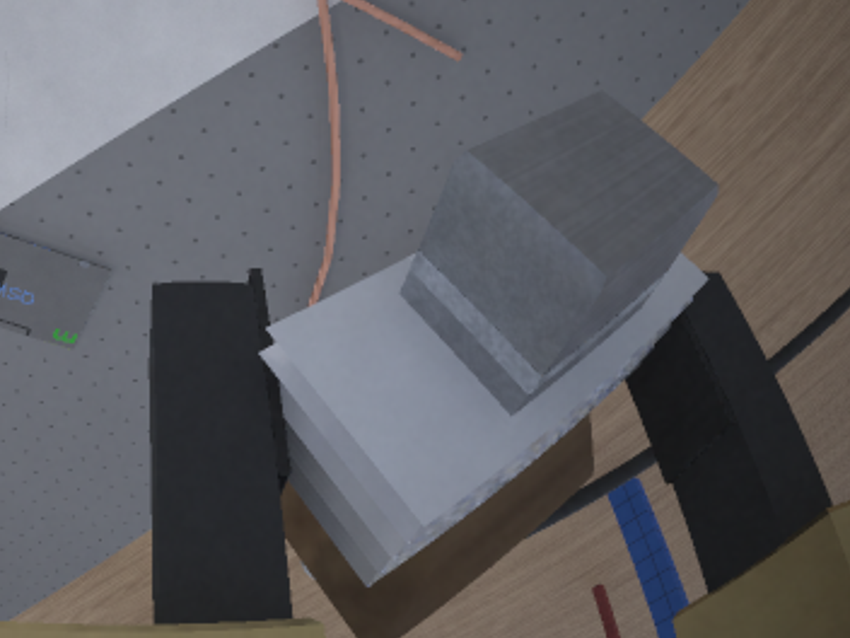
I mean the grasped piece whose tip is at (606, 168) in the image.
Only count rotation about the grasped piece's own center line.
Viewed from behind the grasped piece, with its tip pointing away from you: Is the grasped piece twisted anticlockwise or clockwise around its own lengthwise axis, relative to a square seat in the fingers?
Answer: clockwise
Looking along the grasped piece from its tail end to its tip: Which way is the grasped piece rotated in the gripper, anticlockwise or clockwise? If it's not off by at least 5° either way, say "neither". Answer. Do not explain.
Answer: clockwise
